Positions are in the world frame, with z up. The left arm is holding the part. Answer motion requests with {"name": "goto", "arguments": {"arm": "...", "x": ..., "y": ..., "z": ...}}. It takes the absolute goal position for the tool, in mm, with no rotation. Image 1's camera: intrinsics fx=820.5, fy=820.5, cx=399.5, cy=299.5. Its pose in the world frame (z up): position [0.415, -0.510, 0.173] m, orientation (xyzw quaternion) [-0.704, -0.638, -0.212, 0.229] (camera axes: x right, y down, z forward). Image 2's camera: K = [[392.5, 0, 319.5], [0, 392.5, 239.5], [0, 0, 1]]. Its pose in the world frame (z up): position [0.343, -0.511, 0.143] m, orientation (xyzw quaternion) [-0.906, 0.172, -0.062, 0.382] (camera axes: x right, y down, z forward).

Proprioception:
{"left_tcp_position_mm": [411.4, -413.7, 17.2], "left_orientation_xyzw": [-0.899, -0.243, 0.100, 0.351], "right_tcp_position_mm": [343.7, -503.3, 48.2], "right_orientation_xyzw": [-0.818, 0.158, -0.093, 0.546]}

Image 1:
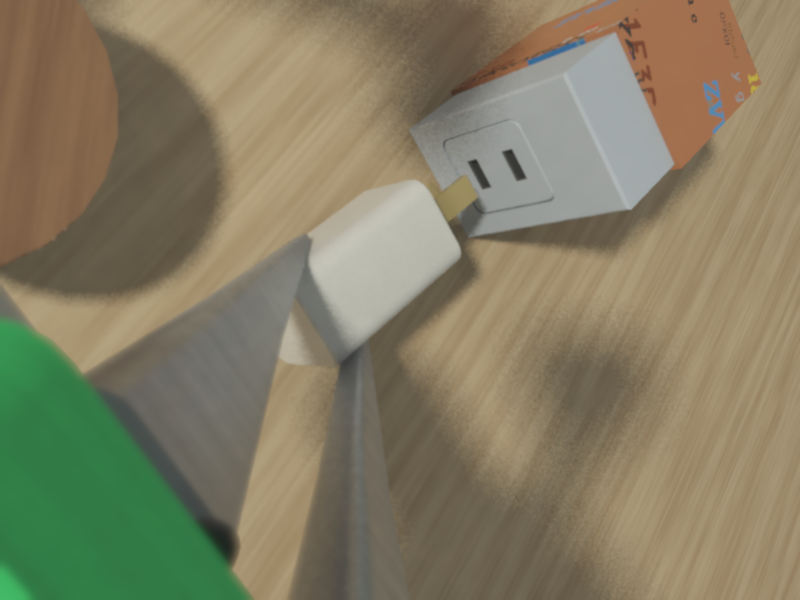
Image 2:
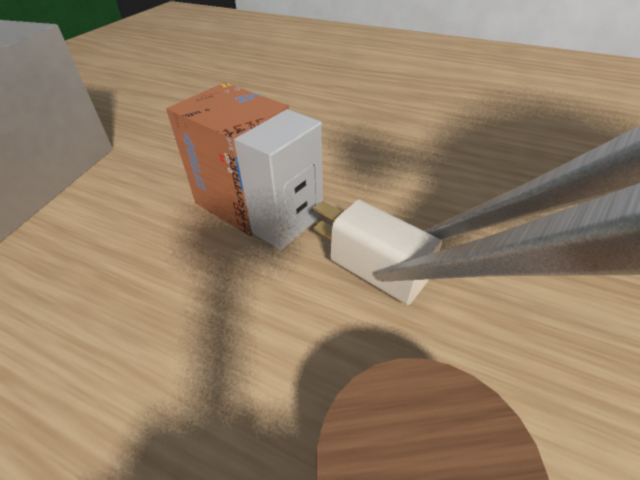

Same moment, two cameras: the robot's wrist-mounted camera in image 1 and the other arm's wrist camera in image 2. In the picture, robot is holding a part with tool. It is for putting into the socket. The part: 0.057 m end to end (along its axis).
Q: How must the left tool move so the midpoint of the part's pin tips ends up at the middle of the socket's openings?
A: {"name": "goto", "arguments": {"arm": "left", "x": 407.3, "y": -402.9, "z": 21.2}}
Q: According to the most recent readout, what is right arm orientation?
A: [-0.818, 0.158, -0.093, 0.546]
